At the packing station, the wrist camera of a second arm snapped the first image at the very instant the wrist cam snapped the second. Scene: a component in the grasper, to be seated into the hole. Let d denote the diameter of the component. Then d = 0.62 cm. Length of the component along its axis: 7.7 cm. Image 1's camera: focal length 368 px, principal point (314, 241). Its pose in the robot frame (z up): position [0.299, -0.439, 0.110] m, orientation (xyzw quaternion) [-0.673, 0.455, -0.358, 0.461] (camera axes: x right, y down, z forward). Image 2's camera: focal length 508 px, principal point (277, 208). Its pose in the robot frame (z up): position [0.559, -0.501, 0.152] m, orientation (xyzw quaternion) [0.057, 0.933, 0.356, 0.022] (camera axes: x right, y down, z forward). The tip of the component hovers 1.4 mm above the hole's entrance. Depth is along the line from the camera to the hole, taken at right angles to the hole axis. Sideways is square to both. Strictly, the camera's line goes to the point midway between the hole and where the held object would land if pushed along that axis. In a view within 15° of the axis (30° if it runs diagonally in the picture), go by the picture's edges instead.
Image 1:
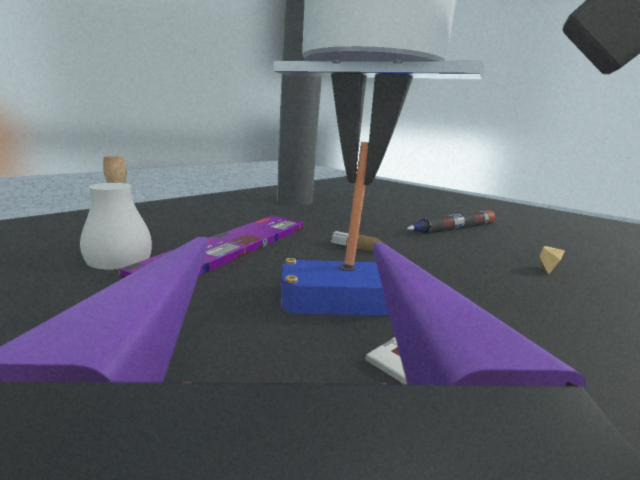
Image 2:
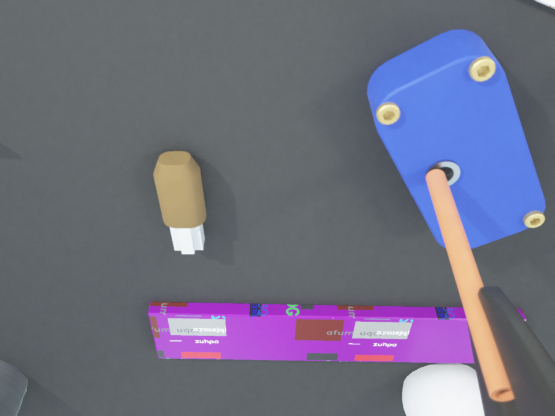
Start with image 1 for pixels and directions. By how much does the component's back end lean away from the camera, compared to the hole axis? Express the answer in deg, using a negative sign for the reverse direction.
2
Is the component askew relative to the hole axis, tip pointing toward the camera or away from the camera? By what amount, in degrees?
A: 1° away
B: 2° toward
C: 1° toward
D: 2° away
B
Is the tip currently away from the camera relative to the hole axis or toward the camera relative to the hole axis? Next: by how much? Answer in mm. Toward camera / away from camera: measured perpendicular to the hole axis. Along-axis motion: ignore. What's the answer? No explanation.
away, 3 mm
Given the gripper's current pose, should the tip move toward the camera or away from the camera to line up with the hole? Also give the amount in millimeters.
toward, 3 mm
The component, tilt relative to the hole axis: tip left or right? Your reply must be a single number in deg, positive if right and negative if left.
-2
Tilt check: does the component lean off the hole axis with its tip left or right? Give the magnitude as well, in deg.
left, 2°
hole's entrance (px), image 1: (347, 266)
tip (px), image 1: (349, 263)
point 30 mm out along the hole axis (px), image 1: (351, 221)
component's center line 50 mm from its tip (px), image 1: (359, 187)
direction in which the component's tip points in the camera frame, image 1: [-0.10, 0.95, 0.29]
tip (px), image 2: (435, 176)
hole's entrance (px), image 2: (443, 175)
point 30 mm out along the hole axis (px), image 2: (468, 239)
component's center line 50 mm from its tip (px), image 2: (473, 295)
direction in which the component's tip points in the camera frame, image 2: [0.04, -0.65, 0.76]
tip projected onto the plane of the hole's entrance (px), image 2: (434, 174)
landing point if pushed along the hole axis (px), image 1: (349, 265)
